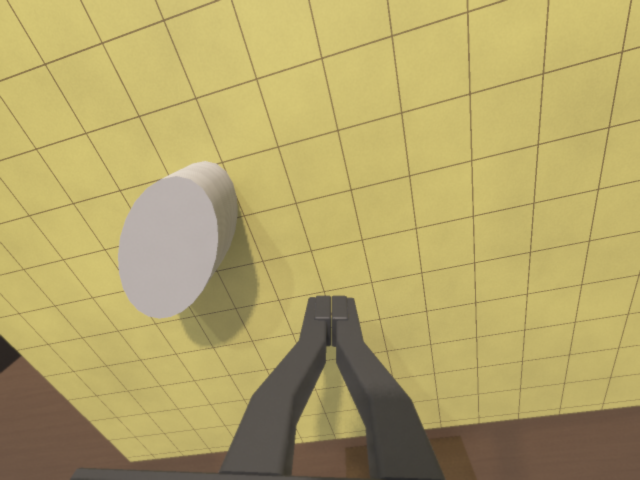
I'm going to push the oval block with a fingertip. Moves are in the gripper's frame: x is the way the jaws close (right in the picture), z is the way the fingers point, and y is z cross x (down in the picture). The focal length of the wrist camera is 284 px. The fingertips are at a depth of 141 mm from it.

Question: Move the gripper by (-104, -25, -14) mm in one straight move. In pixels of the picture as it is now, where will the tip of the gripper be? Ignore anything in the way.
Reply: (87, 283)

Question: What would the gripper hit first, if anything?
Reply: The oval block
